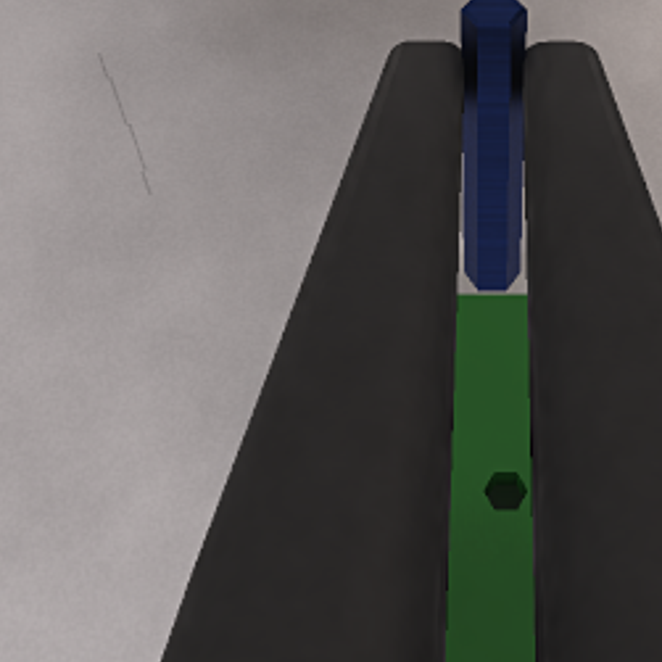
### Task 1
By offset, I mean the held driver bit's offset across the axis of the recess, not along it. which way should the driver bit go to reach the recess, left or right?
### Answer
right
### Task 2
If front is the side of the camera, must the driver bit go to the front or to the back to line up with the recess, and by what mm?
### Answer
To the front, 2 mm.
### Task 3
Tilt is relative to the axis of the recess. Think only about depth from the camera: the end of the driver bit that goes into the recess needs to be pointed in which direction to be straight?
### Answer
Away from the camera
